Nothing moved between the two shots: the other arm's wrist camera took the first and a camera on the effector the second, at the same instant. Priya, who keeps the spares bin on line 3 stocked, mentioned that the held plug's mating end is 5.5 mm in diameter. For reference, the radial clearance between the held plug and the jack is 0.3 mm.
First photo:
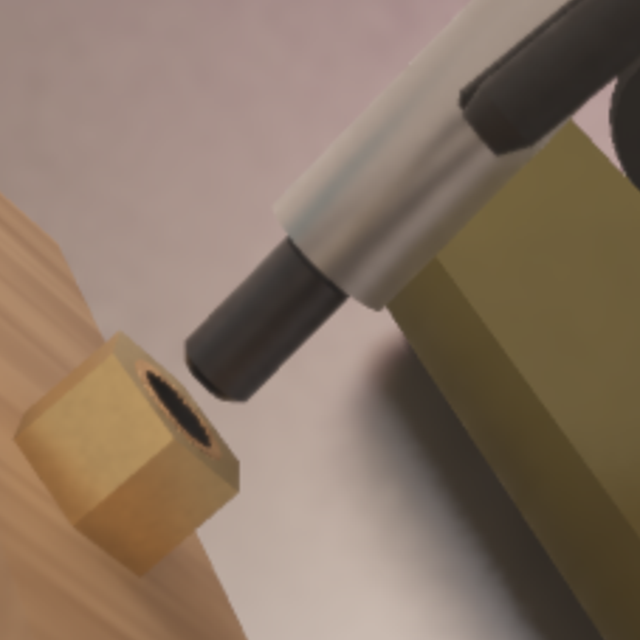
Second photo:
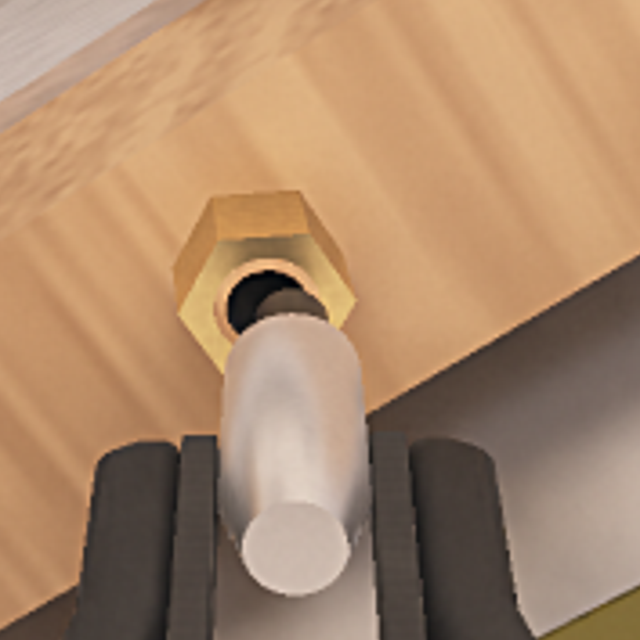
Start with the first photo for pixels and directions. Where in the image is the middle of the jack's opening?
(178, 409)

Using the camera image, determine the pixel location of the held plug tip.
(207, 379)

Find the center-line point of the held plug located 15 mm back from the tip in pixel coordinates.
(371, 211)

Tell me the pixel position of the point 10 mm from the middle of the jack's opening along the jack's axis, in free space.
(299, 304)

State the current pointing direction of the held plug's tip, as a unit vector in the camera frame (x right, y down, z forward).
[-0.69, 0.72, 0.11]

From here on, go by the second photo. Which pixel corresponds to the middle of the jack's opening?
(267, 307)

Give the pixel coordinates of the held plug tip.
(291, 319)

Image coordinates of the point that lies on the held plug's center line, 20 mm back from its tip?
(293, 430)

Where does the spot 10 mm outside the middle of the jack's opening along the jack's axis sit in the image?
(279, 369)

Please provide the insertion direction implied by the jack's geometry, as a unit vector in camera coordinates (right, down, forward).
[-0.06, -0.50, 0.86]

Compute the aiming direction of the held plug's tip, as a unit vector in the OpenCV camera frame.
[0.04, -0.42, 0.91]

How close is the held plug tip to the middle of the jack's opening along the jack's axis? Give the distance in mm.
2.3 mm

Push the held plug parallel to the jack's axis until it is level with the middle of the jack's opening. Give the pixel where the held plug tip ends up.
(288, 306)

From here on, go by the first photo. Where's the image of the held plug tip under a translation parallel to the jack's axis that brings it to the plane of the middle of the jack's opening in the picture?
(179, 403)

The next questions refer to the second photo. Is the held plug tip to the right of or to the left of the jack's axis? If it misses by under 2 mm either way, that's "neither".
neither

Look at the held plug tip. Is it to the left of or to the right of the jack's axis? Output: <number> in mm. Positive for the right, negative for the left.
1.6

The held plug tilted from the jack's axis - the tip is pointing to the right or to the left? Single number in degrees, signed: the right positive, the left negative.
4.1

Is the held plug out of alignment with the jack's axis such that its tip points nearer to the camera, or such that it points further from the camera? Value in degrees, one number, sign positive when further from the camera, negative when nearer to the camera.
6.3

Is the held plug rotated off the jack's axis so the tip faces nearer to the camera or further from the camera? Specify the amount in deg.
6.3 degrees further
